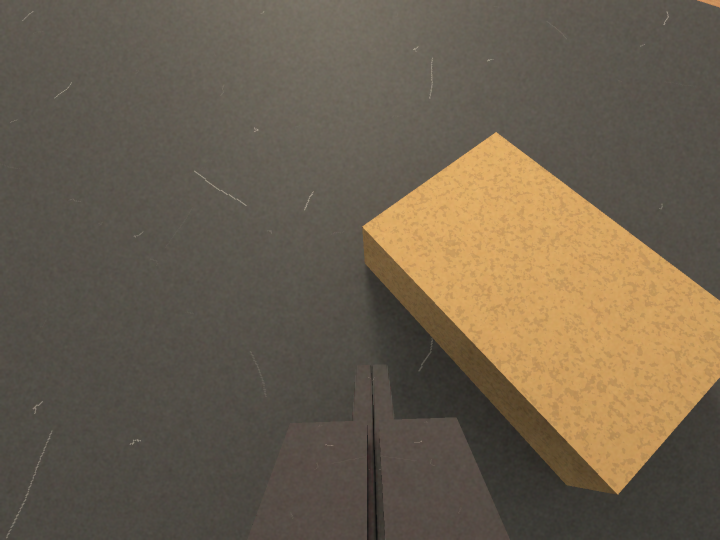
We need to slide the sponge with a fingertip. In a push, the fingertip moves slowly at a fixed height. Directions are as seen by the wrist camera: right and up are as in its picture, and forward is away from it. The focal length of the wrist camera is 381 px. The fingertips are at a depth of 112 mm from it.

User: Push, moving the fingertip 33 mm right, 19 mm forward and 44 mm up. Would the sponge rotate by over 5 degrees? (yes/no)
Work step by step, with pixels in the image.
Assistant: The push goes from [373, 399] to [466, 253].
In the image, it goes mostly up.
The center of mass is at [527, 291]. Projected to the push's height, it's at [522, 296].
The push's line passes left of the center of mass.
Pushing up, left of the center of mass, turns it clockwise.
Answer: yes

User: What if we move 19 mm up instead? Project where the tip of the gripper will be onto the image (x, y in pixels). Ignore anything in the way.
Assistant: [373, 333]

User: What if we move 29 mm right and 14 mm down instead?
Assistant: [470, 447]

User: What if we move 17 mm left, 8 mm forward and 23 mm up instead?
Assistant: [317, 317]

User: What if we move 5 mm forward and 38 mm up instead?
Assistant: [372, 270]
